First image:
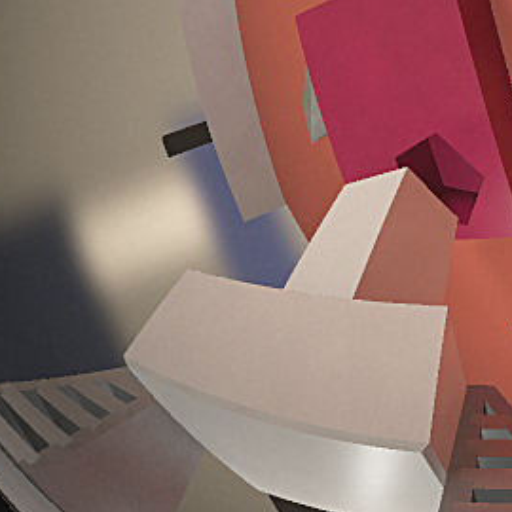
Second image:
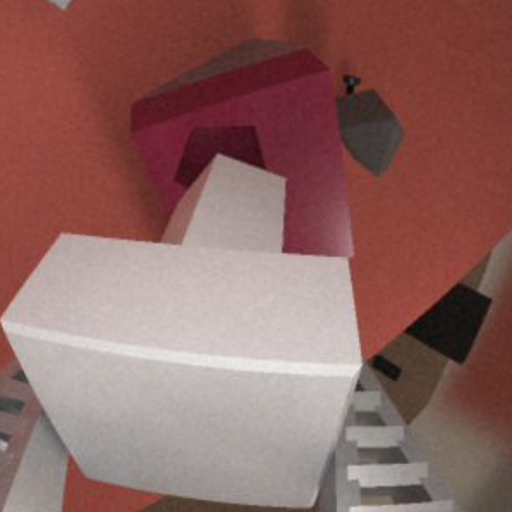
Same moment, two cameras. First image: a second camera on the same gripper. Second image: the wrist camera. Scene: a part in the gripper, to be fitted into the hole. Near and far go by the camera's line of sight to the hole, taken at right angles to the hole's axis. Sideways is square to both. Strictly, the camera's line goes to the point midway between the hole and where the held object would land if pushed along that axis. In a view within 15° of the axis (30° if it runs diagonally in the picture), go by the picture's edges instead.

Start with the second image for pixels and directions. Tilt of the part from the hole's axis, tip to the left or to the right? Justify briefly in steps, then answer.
Tip at (235, 206)
50 mm back along its center line: (205, 333)
If it were straight, that would be at (284, 347)
The difference has a component of 68.1 px to the left
At about 4.9 px/mm, that's 68.1 / 4.9 = 13.9 mm
Its tail end leans asin(13.9 / 50) = 16° that way, so its tip points to the right
Final answer: Right

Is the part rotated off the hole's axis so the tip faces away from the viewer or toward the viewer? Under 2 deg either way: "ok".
Away

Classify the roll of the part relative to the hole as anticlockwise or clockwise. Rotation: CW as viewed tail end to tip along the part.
Clockwise
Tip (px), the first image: (398, 216)
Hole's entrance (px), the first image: (437, 182)
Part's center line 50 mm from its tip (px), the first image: (345, 364)
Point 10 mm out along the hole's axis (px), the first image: (422, 195)
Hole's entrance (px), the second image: (221, 164)
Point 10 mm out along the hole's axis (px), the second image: (227, 180)
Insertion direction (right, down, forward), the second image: [-0.26, -0.57, 0.78]
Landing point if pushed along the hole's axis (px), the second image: (221, 163)
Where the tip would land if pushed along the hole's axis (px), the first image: (438, 182)

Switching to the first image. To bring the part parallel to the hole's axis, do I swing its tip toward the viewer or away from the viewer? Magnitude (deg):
Toward, 10 deg

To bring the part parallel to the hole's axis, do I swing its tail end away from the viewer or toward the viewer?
Away
